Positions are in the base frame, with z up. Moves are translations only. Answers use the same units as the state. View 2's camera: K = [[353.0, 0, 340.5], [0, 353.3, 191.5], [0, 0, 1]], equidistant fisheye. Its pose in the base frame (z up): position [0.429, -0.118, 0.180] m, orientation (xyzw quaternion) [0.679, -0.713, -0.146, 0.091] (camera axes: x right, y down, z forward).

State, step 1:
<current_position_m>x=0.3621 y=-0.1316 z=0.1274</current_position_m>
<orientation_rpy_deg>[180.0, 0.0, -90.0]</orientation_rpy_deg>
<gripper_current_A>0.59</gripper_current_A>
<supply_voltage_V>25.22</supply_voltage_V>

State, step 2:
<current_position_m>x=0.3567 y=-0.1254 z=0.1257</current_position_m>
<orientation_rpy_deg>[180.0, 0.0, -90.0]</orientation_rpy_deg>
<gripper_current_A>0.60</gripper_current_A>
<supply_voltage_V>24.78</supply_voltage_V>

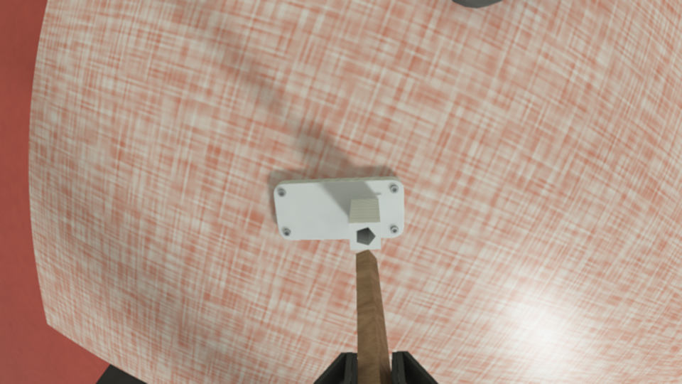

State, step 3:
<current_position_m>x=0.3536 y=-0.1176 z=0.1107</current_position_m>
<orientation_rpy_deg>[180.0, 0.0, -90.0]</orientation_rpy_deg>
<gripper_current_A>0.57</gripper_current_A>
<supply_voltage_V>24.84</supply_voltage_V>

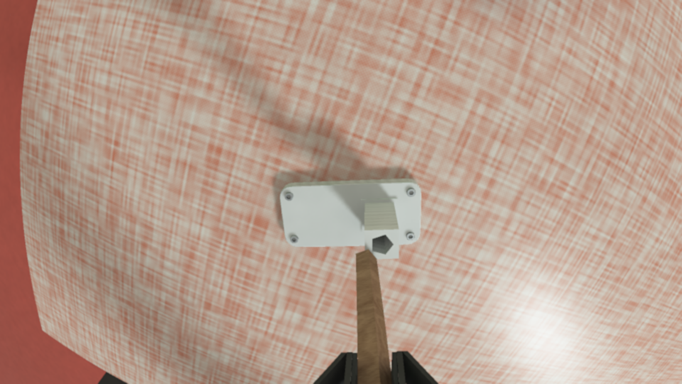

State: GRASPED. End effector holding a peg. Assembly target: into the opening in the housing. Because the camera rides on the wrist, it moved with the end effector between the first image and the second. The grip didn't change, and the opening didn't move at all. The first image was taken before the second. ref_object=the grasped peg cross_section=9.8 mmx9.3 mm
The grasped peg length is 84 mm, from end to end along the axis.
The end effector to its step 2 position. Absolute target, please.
x=0.3567 y=-0.1254 z=0.1257
